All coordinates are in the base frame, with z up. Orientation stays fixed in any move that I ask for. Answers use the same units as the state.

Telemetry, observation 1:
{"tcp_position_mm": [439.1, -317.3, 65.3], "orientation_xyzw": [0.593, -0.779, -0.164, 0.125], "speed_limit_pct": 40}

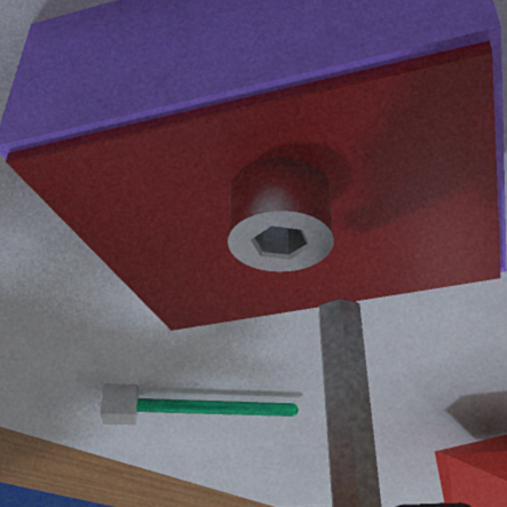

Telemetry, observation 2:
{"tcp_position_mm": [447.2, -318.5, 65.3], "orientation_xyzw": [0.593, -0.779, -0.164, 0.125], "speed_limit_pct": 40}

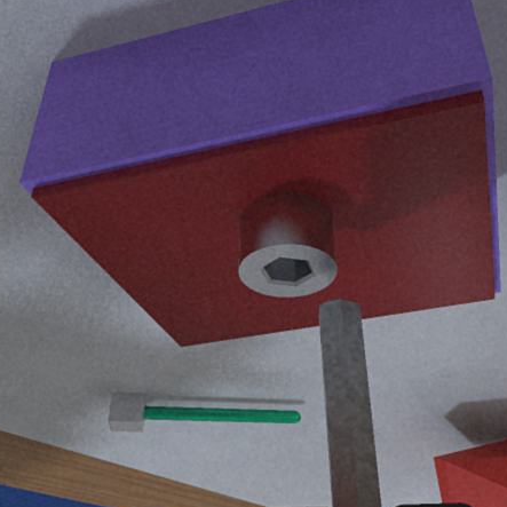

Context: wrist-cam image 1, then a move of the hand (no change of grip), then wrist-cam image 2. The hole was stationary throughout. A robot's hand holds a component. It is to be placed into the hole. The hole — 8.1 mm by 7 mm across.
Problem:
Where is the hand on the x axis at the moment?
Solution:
447.2 mm
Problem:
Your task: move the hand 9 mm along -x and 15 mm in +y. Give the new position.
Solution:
[438.2, -303.5, 65.3]
